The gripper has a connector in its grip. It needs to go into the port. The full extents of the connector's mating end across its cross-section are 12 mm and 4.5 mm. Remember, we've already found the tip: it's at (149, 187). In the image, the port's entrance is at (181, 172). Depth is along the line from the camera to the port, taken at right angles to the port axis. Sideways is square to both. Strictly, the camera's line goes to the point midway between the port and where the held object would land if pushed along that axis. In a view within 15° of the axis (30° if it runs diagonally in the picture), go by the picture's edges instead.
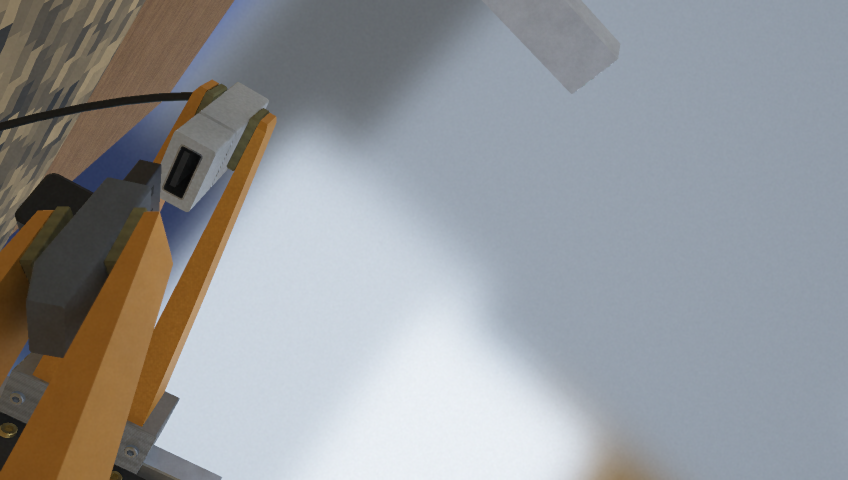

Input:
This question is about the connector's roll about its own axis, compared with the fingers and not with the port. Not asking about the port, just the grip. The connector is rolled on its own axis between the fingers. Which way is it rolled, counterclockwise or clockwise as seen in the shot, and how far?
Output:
Clockwise, 13°
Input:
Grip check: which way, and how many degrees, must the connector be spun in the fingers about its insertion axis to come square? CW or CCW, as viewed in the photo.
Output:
CCW 13°
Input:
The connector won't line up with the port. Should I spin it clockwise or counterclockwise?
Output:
Spin it 16° clockwise.
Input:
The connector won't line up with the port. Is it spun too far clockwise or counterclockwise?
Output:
It's spun 16° too far counterclockwise.
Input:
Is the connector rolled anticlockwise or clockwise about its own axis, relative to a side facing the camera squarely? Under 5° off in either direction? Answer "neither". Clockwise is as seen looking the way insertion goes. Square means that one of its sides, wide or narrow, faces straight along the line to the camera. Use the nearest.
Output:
Anticlockwise
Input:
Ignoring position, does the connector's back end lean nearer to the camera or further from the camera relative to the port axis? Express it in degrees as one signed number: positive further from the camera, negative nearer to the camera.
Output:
-1
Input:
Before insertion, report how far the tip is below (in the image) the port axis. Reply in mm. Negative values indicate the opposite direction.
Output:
-2.3
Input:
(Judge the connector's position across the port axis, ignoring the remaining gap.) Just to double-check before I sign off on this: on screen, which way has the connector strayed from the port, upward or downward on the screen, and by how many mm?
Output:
Upward, 2.3 mm
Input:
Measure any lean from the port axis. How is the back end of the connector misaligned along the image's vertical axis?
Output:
Tilted down
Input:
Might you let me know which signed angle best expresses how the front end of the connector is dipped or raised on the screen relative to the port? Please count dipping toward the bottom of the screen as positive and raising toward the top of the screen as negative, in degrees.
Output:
-7°
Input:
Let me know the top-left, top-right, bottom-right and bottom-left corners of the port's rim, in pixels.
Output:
(181, 145), (201, 156), (181, 199), (162, 188)
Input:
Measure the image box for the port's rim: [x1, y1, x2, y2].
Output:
[162, 145, 201, 199]
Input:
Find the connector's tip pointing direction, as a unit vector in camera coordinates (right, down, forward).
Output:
[0.00, -0.53, 0.85]
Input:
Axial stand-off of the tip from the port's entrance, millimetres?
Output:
13.9 mm
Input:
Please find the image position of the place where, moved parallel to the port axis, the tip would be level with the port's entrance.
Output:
(176, 163)
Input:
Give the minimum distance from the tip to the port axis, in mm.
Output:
2.5
